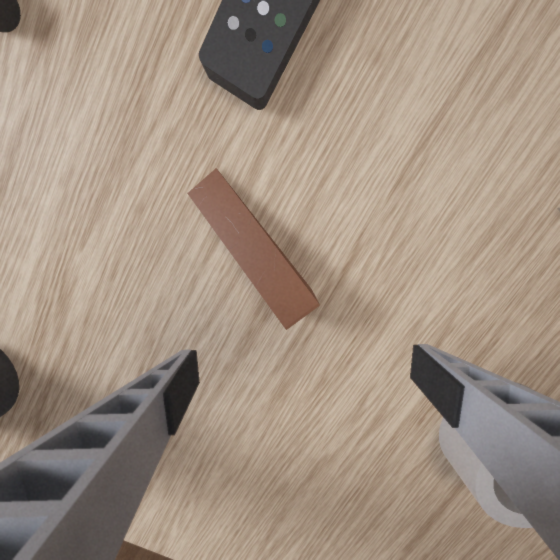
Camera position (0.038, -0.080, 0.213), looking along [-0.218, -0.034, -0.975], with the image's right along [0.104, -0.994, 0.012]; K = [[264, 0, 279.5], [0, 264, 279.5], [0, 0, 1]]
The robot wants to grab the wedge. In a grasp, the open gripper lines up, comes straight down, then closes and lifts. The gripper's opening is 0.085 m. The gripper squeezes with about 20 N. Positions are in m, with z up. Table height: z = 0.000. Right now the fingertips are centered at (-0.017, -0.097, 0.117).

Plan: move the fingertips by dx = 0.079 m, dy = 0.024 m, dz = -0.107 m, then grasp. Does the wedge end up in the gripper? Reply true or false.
false
